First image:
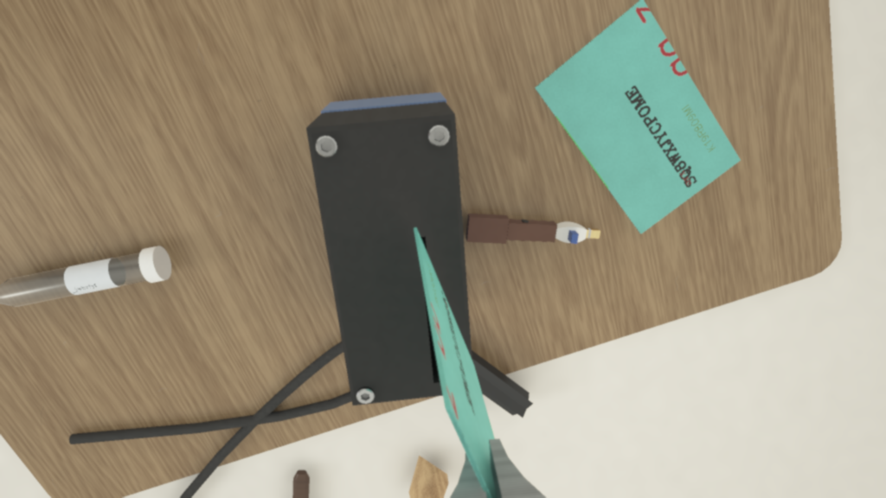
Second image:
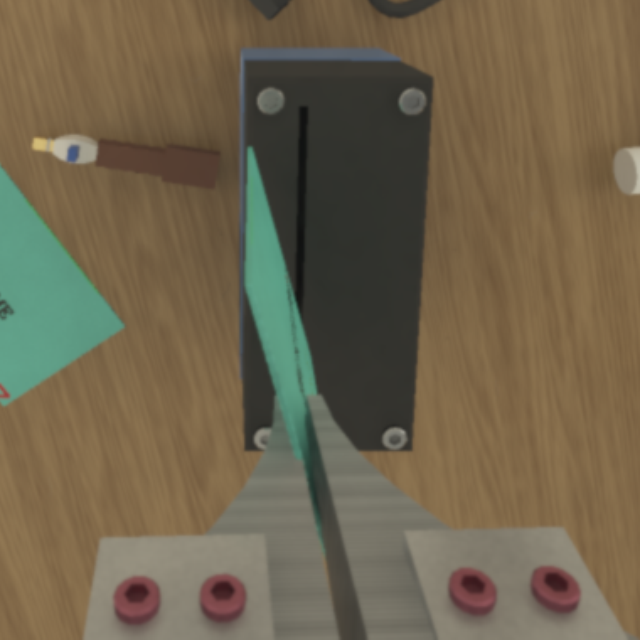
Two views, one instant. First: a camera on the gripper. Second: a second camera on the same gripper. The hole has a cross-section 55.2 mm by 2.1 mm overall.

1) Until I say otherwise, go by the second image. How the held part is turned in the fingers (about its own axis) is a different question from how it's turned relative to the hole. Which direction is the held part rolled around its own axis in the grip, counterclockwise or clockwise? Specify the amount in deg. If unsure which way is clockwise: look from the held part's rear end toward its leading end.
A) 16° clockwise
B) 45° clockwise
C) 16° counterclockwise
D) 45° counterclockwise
C
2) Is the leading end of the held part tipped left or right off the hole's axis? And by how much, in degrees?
right, 1°
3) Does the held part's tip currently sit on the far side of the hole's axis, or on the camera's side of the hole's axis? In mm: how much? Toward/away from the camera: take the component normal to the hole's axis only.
far side, 5.7 mm
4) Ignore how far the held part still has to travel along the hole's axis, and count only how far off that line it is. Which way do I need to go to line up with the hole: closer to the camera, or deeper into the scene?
Closer to the camera.
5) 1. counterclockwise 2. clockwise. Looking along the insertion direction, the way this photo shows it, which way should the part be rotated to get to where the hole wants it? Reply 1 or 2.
2
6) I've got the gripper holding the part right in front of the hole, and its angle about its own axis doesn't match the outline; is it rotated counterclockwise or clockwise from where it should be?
It's rotated 16° counterclockwise from where it should be.
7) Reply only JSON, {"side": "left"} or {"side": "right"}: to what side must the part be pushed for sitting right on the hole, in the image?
{"side": "right"}
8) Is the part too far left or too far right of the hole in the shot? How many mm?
Left, 7.0 mm
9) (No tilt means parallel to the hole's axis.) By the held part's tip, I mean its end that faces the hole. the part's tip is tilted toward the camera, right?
no
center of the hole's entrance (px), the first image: [429, 313]
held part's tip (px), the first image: [445, 300]
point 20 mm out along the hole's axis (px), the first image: [433, 344]
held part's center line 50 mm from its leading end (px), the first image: [468, 395]
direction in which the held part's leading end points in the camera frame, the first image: [-0.10, -0.38, 0.92]
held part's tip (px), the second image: [279, 254]
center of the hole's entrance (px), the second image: [301, 217]
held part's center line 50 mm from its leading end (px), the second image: [290, 349]
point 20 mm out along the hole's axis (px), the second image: [309, 245]
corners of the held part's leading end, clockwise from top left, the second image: [249, 153], [253, 152], [309, 350], [305, 351]
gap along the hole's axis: 5.7 mm
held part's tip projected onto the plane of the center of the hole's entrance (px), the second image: [278, 245]
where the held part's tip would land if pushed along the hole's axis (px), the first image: [444, 292]
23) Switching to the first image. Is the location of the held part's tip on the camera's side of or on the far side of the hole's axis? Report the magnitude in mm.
camera's side, 7.0 mm
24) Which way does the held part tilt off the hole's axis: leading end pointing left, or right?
left
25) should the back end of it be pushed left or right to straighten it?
left
